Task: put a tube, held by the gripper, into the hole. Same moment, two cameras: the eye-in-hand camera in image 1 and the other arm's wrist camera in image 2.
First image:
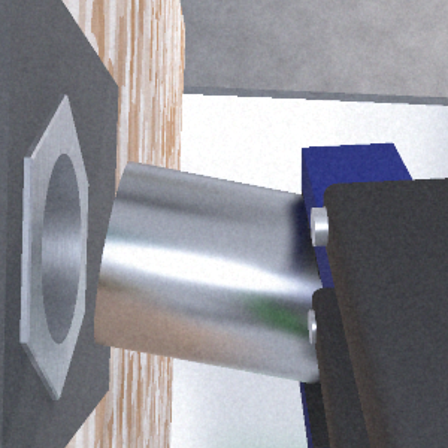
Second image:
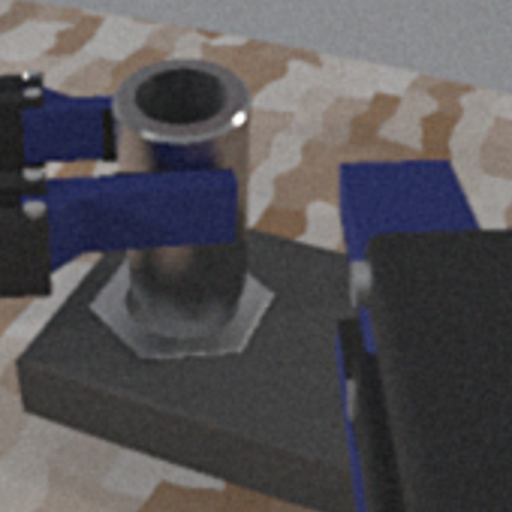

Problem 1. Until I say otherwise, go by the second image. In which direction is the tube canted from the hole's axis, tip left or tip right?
Right
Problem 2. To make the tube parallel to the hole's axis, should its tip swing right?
No
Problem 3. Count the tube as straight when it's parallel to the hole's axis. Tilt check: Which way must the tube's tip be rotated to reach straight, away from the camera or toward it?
The tip must be rotated 8° toward the camera.
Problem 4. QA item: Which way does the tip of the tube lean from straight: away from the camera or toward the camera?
The tip leans 8° away from the camera.
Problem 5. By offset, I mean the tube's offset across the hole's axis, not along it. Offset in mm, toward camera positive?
1.0 mm
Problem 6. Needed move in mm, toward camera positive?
-1.0 mm
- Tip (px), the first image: (114, 252)
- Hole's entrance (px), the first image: (63, 249)
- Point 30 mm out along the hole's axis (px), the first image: (226, 256)
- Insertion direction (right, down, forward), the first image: [-1.00, -0.04, -0.01]
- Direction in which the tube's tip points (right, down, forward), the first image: [-0.98, -0.18, -0.04]
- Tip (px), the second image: (188, 278)
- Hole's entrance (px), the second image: (182, 299)
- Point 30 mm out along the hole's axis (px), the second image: (183, 218)
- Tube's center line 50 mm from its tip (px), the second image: (183, 148)
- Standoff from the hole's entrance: 9.1 mm
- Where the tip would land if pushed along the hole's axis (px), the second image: (188, 301)
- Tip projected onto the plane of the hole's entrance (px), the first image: (65, 250)
